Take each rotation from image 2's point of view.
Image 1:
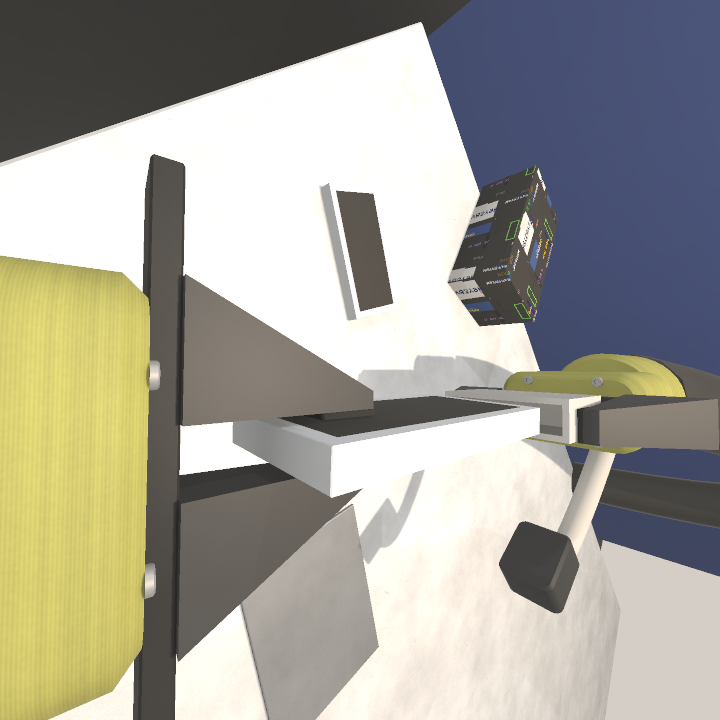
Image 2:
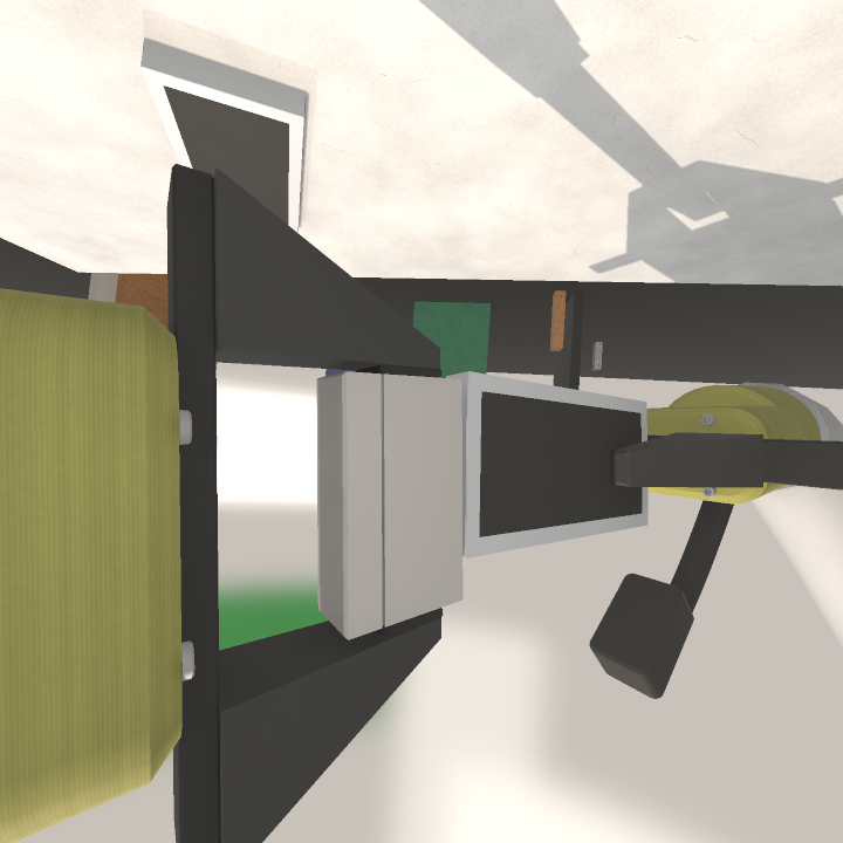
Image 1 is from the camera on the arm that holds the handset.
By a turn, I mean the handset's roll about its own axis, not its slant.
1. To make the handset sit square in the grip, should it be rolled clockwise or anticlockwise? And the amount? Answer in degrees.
clockwise, 3°
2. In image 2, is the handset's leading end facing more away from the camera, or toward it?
toward
